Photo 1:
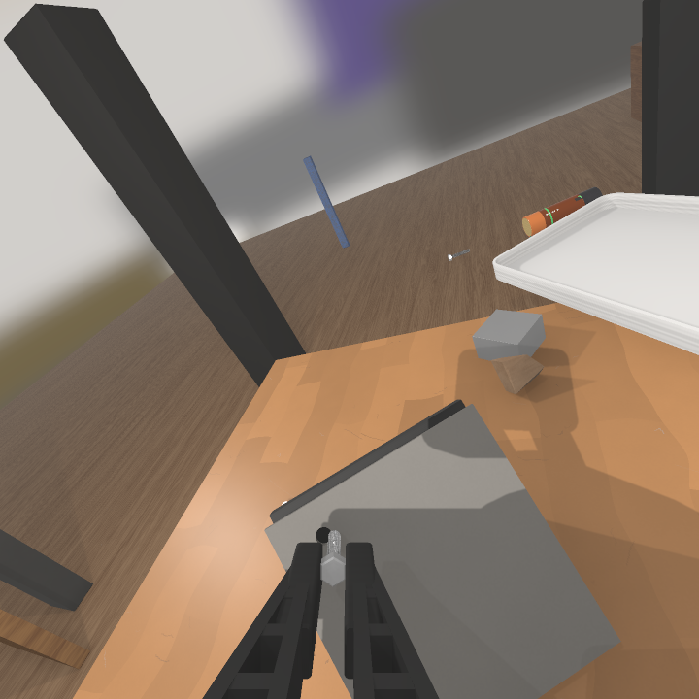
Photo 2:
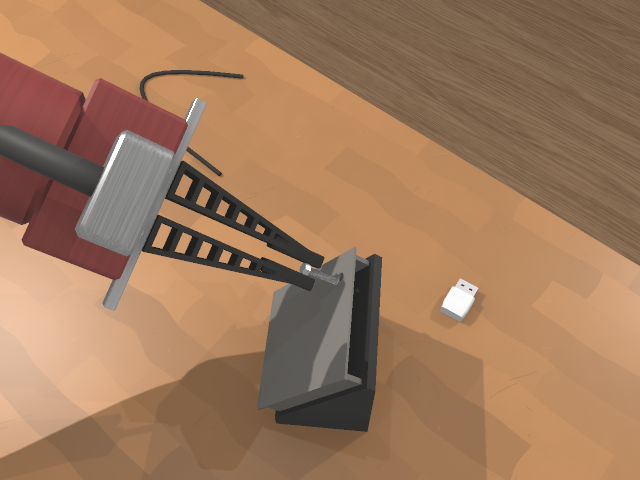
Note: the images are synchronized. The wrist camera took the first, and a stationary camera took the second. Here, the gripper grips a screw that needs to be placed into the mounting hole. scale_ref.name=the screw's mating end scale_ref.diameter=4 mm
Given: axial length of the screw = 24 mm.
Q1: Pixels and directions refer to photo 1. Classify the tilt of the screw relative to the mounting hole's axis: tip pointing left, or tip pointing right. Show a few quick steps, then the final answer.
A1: Tip at [334, 536]
20 mm back along its center line: [333, 565]
If it were straight, that would be at [331, 563]
The difference has a component of 2.3 px right
At about 3.83 px/mm, that's 2.3 / 3.83 = 0.6 mm
Its back end leans asin(0.6 / 20) = 2° that way, so its tip points left
Answer: left
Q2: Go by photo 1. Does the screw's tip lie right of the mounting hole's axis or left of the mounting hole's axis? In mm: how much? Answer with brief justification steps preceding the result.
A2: Tip at [334, 536], mounting hole at [323, 536]
Gap along the axis ≈ 1.2 mm
Pushed straight in, it lands at [334, 534]
Its miss has a component of 10.5 px right
Scale that way ≈ 3.14 px/mm
Offset = 10.5 / 3.14 = 3.3 mm
Answer: right, 3.3 mm
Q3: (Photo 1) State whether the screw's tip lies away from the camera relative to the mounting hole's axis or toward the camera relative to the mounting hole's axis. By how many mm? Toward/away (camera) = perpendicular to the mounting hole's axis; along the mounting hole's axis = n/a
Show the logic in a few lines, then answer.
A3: Photo 1: tip at [334, 536], mounting hole at [323, 536]
Photo 2: tip at [336, 281], mounting hole at [340, 277]
Let g be the gap along the axis, d the offset away from photo 1's camera, and s the offset to the right in photo 1
s ≈ 3.3 mm
In photo 1 it looks -0.5 mm out along the axis: 0.32 g + 0.95 d - 0.04 s = -0.5
In photo 2 it looks 0.8 mm out along the axis: 0.85 g + 0.52 d + 0.05 s = 0.8
Solving: g = 1.2 mm, d = -0.8 mm
Answer: toward, 0.8 mm
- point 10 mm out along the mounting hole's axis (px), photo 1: [321, 548]
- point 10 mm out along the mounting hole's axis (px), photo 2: [326, 270]
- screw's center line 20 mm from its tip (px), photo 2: [308, 270]
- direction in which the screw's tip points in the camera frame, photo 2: [0.82, 0.36, 0.46]
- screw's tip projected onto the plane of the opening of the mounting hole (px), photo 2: [338, 282]
